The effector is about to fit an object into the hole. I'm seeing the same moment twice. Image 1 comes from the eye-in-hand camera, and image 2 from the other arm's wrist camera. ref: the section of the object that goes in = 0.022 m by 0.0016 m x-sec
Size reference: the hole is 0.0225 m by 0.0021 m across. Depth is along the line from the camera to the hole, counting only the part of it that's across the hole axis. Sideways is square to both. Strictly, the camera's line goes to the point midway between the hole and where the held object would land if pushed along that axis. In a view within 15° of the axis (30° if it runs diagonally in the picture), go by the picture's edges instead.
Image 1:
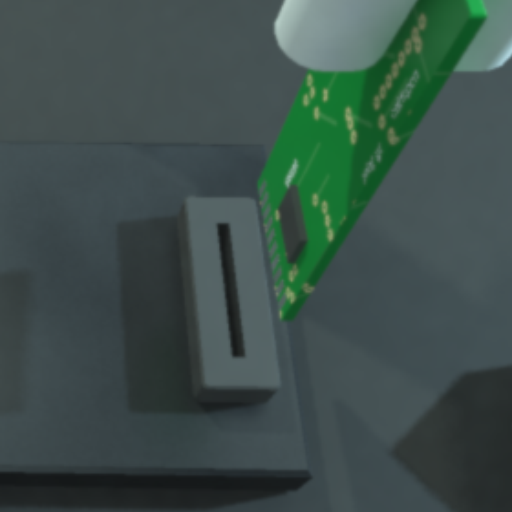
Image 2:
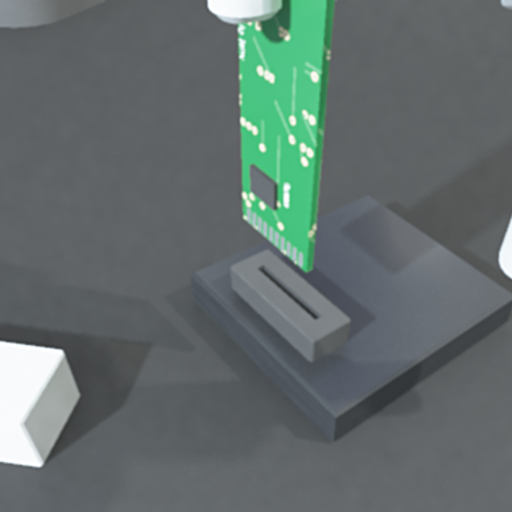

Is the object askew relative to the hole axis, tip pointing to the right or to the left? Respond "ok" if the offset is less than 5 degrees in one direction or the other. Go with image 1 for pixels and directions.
ok

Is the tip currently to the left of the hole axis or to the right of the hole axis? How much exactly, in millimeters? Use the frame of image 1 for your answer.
Right, 2.7 mm

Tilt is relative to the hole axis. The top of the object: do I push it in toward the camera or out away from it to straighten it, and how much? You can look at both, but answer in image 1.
In toward the camera, 2 degrees

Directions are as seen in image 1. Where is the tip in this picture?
(274, 250)

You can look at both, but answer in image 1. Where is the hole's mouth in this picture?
(230, 287)

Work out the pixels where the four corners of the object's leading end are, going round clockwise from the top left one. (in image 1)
(257, 184), (267, 184), (292, 321), (280, 321)

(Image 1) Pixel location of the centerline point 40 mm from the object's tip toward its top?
(362, 83)

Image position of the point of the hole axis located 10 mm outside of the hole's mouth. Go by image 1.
(245, 261)

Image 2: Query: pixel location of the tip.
(276, 243)

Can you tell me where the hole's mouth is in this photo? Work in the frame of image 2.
(288, 291)

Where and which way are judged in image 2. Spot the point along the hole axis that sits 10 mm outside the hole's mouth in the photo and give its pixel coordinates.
(288, 258)

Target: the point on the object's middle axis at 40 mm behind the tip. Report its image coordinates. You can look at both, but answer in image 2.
(281, 60)

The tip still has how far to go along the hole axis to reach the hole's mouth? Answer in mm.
15.2 mm

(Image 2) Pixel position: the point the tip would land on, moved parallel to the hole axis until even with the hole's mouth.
(277, 295)

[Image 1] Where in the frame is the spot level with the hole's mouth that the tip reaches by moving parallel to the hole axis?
(249, 291)

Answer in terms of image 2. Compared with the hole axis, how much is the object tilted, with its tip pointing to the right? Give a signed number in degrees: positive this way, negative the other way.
-2

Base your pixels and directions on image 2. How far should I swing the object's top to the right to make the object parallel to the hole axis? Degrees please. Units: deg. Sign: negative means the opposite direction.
-2

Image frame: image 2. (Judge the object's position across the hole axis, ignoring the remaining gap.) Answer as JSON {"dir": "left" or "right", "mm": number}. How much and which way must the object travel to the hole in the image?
{"dir": "right", "mm": 2.6}

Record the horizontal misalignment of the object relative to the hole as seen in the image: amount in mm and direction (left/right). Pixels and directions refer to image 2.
2.6 mm left
